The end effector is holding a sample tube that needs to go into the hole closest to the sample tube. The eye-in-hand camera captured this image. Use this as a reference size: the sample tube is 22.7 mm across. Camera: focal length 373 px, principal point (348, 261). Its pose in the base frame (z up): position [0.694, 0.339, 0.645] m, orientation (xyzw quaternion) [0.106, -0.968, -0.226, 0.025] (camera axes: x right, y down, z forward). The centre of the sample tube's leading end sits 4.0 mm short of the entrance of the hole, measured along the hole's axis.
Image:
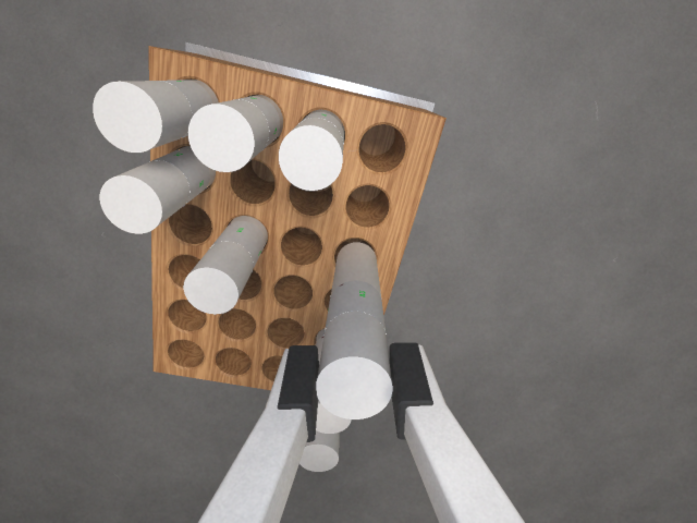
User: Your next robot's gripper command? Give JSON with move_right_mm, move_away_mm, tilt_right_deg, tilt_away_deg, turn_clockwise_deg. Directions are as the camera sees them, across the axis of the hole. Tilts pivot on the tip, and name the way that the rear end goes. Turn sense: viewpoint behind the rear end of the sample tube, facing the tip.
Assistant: {"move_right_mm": -1.0, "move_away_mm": 0.3, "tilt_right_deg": 1, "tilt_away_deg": 6, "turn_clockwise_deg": 0}

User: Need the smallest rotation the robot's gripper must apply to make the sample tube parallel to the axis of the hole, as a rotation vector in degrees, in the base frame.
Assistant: [-5, -3, 0]

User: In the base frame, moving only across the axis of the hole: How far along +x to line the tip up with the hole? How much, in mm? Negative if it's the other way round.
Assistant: 0.9

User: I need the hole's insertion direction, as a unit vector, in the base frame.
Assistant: [0.00, 0.00, -1.00]

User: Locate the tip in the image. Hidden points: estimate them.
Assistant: (356, 260)

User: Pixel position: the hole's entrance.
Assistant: (354, 258)

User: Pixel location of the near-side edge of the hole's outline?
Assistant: (354, 239)

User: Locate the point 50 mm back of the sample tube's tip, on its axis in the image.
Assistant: (355, 299)

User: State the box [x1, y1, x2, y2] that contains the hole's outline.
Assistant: [334, 239, 375, 276]

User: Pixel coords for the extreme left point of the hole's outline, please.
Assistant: (334, 259)

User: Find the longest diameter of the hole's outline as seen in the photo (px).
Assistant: 41 px

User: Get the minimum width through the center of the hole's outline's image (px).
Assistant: 37 px

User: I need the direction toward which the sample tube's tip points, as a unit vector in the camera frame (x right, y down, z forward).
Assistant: [0.03, -0.35, 0.94]

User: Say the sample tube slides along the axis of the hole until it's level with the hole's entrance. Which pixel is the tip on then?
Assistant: (356, 257)

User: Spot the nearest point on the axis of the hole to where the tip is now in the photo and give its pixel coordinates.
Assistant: (354, 261)
